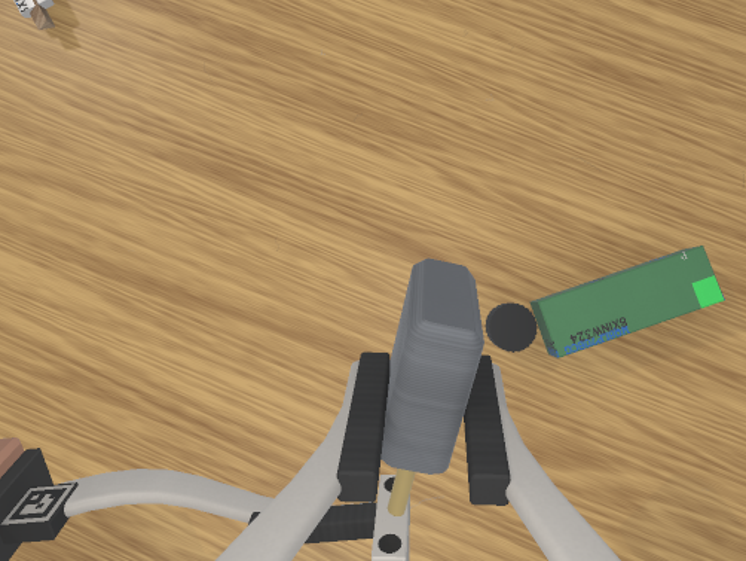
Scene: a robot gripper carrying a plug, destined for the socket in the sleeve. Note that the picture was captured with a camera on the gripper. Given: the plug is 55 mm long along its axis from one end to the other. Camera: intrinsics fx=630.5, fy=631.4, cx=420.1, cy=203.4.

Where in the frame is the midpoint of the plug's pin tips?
(397, 481)

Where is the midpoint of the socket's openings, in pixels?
(392, 512)

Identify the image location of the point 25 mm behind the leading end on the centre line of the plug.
(419, 400)

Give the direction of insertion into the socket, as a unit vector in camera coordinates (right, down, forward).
[-0.01, 0.95, 0.31]

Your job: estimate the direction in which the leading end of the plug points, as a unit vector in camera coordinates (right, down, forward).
[-0.22, 0.92, 0.32]

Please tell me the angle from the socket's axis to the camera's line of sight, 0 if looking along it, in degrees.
46

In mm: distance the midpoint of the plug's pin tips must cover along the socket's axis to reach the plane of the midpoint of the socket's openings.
6.2 mm

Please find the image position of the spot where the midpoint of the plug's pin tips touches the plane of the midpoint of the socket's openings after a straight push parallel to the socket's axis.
(397, 501)

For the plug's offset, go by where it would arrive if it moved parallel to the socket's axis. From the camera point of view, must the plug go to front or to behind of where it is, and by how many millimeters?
To front, 3.7 mm

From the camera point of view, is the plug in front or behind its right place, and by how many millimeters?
Behind, 3.7 mm

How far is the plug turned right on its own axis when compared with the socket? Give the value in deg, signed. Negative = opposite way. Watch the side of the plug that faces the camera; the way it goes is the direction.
0

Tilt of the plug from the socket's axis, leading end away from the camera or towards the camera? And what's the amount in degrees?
1° away

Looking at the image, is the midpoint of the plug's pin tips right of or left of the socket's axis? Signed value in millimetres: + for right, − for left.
1.4

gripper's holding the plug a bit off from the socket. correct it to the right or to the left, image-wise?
to the left

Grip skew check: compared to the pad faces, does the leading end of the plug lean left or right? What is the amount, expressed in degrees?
12° left

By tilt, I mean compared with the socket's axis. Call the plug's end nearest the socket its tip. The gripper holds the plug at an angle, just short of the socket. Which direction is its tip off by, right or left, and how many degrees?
Left, 12 degrees

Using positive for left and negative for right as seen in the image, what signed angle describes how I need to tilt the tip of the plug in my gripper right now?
-12°
